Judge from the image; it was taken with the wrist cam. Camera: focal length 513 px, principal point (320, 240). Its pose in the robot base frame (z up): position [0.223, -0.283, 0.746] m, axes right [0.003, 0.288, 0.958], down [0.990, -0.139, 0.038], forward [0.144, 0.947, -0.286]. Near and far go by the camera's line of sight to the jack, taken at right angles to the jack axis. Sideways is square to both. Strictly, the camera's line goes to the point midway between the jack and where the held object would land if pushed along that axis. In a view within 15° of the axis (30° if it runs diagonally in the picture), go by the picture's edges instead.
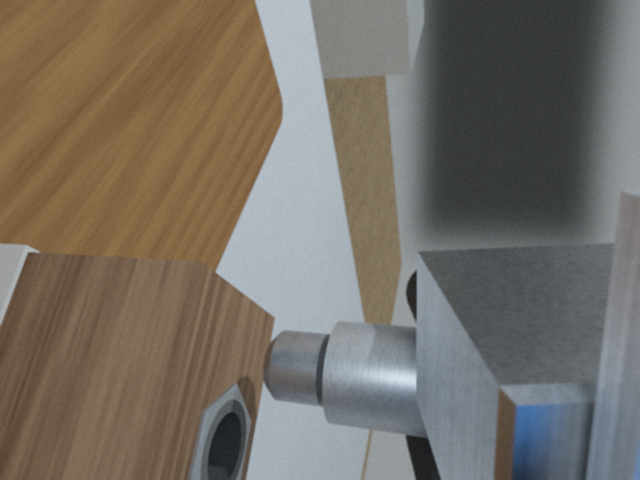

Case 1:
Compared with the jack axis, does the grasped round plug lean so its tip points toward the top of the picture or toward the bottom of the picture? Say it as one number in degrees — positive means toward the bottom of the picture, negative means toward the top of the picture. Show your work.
Tip at (272, 363)
20 mm back along its center line: (365, 374)
If it were straight, that would be at (365, 374)
The difference has a component of 0.0 px toward the bottom of the picture
At about 5.13 px/mm, that's 0.0 / 5.13 = 0.0 mm
Its back end leans asin(0.0 / 20) = 0° that way
Answer: 0
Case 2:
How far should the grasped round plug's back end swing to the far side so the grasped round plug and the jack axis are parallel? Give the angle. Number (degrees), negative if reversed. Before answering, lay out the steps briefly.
Tip at (272, 363)
20 mm back along its center line: (365, 374)
If it were straight, that would be at (365, 374)
The difference has a component of 0.0 px to the far side
At about 1.03 px/mm, that's 0.0 / 1.03 = 0.0 mm
Its back end leans asin(0.0 / 20) = 0° that way
Answer: 0
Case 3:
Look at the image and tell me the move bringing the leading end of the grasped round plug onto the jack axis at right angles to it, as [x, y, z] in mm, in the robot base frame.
[15.7, -9.0, 0.0]
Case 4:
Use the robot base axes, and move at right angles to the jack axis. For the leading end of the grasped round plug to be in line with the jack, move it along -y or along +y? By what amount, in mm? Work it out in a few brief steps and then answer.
Move toward the bottom of the picture ≈ 18.1 mm, along [0.88, -0.47, 0.00]
Move to the far side ≈ -0.5 mm, along [0.47, 0.88, 0.00]
y: 18.1 × -0.47 + -0.5 × 0.88 = -8.9 mm
Answer: -y, 8.9 mm
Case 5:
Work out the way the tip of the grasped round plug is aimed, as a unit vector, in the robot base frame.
[0.00, 0.00, -1.00]
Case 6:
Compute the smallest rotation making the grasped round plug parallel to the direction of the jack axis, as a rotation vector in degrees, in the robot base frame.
[0, 0, 0]
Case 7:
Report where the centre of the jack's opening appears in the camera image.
(225, 450)
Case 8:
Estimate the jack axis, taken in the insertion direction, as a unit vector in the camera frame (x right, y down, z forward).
[-0.96, -0.04, 0.29]
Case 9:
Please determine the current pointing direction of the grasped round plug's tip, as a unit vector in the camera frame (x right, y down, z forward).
[-0.96, -0.04, 0.29]
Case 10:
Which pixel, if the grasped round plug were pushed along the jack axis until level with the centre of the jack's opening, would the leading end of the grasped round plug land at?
(242, 360)
